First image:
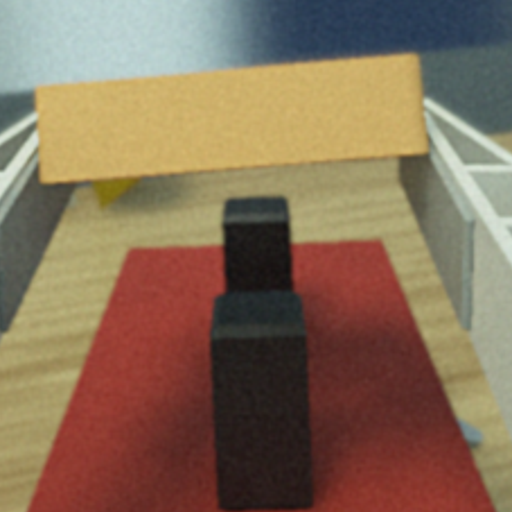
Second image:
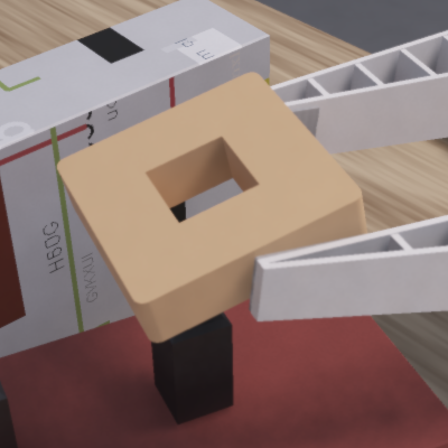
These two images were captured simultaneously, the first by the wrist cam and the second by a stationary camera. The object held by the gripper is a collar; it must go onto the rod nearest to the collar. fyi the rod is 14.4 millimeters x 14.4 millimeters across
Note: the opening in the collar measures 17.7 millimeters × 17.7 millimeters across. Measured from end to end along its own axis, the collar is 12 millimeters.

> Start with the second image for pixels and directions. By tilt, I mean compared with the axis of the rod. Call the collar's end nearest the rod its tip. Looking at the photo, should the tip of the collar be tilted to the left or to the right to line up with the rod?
To the left.
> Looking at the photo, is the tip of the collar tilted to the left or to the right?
To the right.
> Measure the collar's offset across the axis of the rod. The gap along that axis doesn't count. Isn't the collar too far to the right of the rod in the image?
Yes
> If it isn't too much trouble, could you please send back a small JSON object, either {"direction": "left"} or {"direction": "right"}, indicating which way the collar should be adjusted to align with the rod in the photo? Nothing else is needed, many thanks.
{"direction": "left"}
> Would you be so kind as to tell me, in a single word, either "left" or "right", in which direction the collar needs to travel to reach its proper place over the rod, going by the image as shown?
left
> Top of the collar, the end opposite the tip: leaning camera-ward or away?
Camera-ward
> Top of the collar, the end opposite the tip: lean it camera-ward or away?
Away
